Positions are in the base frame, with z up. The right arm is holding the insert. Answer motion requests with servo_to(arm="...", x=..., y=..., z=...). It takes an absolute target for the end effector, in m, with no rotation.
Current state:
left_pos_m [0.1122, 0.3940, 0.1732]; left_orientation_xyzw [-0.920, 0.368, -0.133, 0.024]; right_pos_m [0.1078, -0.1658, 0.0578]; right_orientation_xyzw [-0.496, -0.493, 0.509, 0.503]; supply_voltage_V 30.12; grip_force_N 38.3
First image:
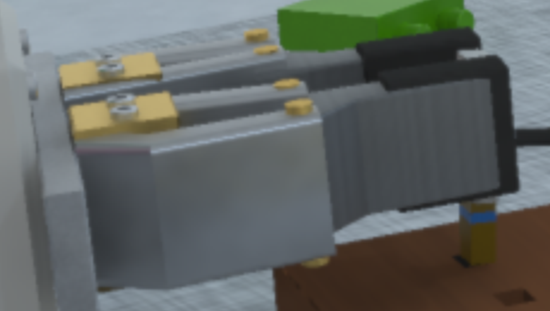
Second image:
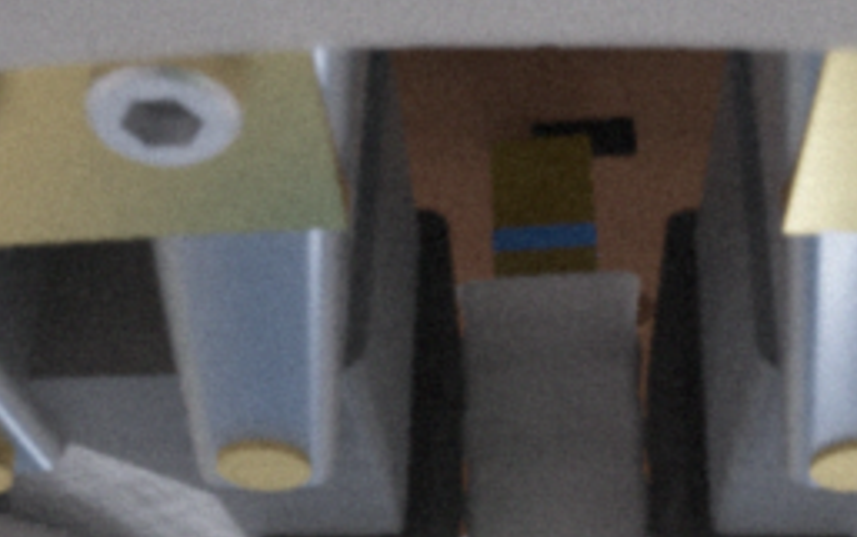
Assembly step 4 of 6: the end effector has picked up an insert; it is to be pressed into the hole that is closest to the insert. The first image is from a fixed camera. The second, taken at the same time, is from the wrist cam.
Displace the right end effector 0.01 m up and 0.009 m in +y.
servo_to(arm="right", x=0.1078, y=-0.1568, z=0.0678)

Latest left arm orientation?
[-0.920, 0.368, -0.133, 0.024]
